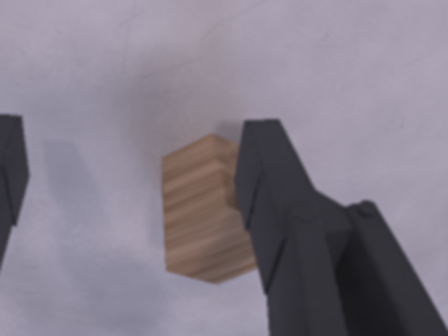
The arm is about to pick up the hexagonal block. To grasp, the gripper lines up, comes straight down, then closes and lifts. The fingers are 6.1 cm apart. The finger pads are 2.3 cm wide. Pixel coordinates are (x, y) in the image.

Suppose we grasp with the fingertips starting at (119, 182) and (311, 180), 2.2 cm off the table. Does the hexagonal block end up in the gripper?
Yes
